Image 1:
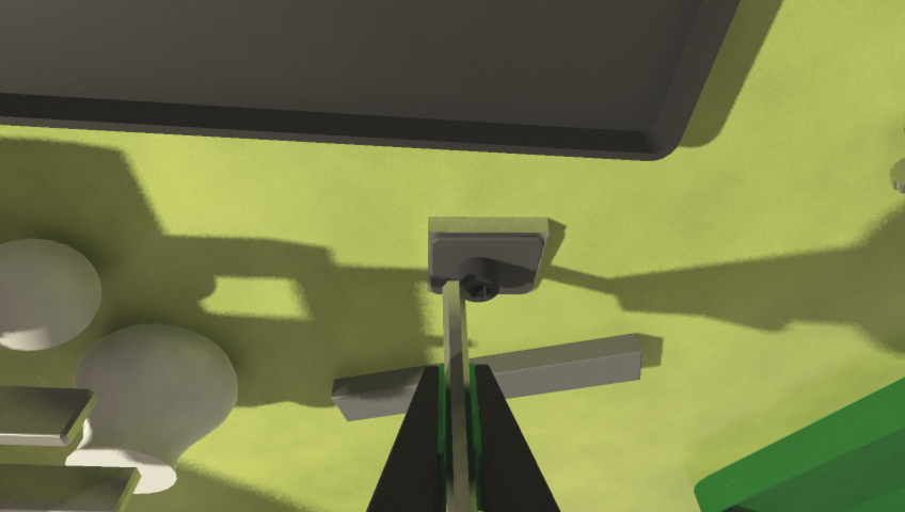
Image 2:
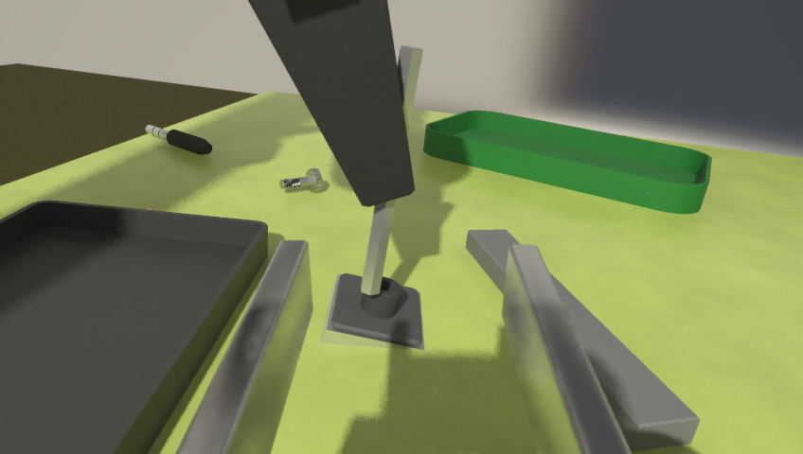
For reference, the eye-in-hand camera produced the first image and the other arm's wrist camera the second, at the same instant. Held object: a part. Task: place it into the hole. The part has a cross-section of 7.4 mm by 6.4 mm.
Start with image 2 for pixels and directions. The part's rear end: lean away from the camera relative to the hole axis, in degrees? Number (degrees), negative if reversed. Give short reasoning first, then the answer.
Tip at (369, 291)
50 mm back along its center line: (393, 155)
If it were straight, that would be at (405, 158)
The difference has a component of 0.5 px nearer to the camera
At about 0.83 px/mm, that's 0.5 / 0.83 = 0.6 mm
Its rear end leans asin(0.6 / 50) = 1° that way, so its tip points further from the camera
So: -1
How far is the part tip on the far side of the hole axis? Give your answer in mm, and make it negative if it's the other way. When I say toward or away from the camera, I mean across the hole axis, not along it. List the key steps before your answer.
Image 2: tip at (369, 291), hole at (384, 285)
Image 1: tip at (453, 286), hole at (479, 291)
Let g be the gap along the axis, d the offset away from image 2's camera, and s the offset to the right in image 2
s ≈ -4.7 mm
In image 2 it looks -3.3 mm out along the axis: 0.88 g + 0.48 d + 0.01 s = -3.3
In image 1 it looks -8.4 mm across the axis (right is positive): 0.98 d - 0.22 s = -8.4
Solving: g = 1.6 mm, d = -9.6 mm
So: -9.6
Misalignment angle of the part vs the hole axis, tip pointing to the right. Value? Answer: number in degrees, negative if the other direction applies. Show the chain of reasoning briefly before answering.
Tip at (369, 291)
50 mm back along its center line: (393, 155)
If it were straight, that would be at (405, 158)
The difference has a component of 13.0 px to the left
At about 3.14 px/mm, that's 13.0 / 3.14 = 4.1 mm
Its rear end leans asin(4.1 / 50) = 5° that way, so its tip points to the right
So: 5
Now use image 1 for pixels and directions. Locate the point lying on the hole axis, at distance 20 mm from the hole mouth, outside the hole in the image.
(482, 343)
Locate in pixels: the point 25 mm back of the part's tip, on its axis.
(455, 349)
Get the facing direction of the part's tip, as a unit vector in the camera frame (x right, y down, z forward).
[-0.03, -0.73, 0.68]
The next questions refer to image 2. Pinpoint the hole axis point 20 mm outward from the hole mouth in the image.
(398, 237)
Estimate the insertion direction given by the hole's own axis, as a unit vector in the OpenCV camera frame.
[-0.25, 0.89, 0.37]
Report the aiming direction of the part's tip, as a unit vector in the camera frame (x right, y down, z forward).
[-0.17, 0.91, 0.38]
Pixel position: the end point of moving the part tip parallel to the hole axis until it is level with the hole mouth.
(368, 294)
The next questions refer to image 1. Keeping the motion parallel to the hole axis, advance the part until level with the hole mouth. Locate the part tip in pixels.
(453, 282)
